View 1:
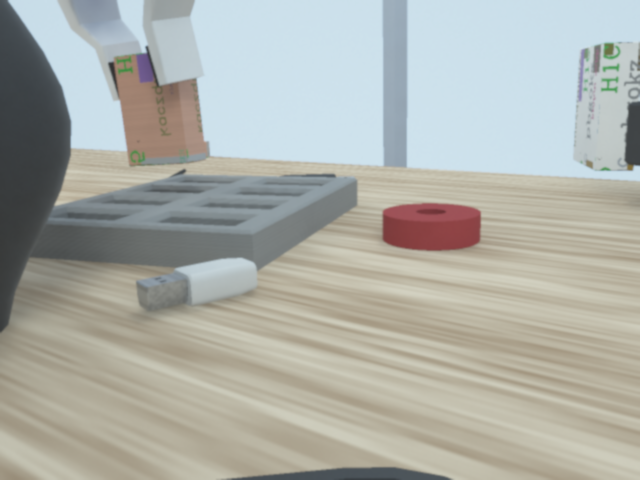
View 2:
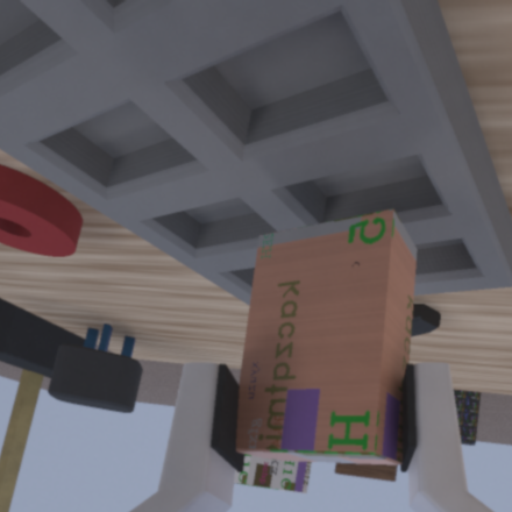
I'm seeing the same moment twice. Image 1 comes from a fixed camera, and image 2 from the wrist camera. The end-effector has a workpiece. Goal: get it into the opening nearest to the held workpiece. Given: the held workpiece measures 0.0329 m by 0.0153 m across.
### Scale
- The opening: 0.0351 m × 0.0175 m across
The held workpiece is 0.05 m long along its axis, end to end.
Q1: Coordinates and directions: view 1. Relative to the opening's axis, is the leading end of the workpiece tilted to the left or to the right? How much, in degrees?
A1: right, 3.0 deg
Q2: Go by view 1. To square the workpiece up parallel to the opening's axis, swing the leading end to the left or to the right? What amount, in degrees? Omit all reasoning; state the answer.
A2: left, 3.0 deg
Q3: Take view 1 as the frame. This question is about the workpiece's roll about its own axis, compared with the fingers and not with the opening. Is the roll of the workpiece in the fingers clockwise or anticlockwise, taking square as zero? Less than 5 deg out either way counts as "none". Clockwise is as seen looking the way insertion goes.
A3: anticlockwise
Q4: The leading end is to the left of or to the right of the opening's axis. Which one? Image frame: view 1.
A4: left
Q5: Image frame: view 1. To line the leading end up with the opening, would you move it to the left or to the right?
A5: right
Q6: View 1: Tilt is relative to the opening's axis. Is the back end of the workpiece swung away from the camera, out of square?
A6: Yes
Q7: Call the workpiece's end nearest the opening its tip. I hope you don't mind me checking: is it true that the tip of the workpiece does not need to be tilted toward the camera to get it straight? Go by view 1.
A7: Yes
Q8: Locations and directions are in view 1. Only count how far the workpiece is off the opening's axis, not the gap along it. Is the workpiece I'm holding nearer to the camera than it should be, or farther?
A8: It's nearer than it should be.
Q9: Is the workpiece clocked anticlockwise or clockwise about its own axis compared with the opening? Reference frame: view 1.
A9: clockwise
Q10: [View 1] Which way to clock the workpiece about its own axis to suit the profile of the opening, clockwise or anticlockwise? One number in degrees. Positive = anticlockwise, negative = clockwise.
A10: 3.8
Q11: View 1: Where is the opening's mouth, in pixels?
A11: (173, 188)
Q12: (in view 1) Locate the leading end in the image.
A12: (168, 163)
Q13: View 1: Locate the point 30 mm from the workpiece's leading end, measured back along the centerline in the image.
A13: (159, 98)
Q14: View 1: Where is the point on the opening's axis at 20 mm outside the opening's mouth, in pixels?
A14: (170, 147)
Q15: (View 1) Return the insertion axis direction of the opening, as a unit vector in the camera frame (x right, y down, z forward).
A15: [0.02, 0.98, 0.22]
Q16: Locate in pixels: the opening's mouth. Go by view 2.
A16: (361, 202)
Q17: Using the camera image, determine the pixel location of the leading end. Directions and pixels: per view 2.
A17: (338, 240)
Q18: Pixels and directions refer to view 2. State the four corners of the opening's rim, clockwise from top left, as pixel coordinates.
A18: (282, 193), (415, 162), (442, 211), (320, 232)
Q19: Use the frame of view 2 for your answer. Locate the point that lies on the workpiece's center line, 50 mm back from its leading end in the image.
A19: (316, 457)
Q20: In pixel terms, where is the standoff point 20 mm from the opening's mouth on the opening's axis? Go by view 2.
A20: (349, 279)
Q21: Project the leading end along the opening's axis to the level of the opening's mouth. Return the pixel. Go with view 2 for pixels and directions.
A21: (346, 189)
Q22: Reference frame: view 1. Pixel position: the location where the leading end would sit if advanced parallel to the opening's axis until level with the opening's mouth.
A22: (170, 190)
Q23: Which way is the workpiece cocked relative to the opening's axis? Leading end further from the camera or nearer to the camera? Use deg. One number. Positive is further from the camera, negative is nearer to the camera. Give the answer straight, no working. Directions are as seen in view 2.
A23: 1.9
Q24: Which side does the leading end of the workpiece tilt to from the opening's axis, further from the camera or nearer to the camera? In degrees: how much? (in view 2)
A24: further, 1.9 deg
